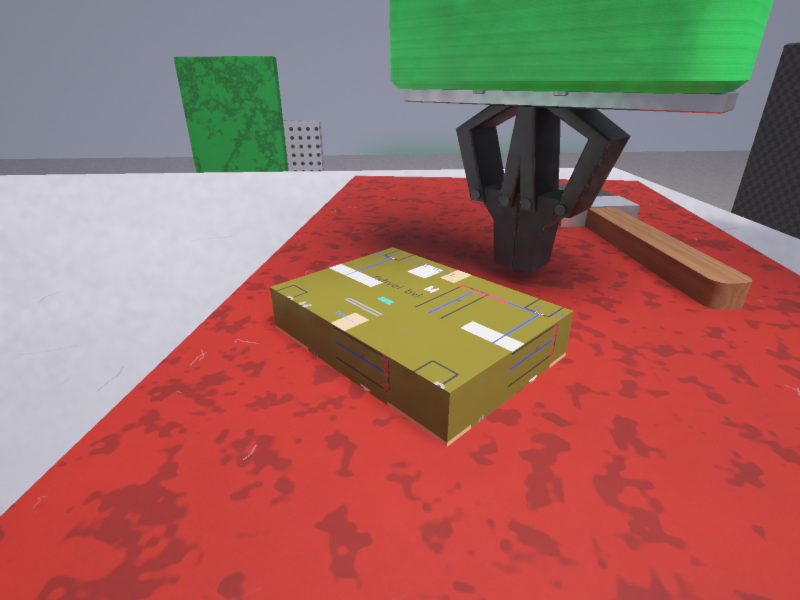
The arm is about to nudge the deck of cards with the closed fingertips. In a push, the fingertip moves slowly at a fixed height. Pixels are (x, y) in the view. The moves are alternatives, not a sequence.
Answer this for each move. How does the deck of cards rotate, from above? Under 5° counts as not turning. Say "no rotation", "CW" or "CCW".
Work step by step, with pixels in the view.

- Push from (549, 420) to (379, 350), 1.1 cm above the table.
Center of mass: (412, 320)
Looking along the push, its line passes 2.5 cm left of the center of mass.
Pushing on the left turns it clockwise.
Answer: CW

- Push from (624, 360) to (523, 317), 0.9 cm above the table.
Center of mass: (412, 320)
Looking along the push, its line passes 3.2 cm right of the center of mass.
Pushing on the right turns it counterclockwise.
Answer: CCW

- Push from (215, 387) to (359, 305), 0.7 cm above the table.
Center of mass: (412, 320)
Looking along the push, its line passes 2.7 cm left of the center of mass.
Pushing on the left turns it clockwise.
Answer: CW
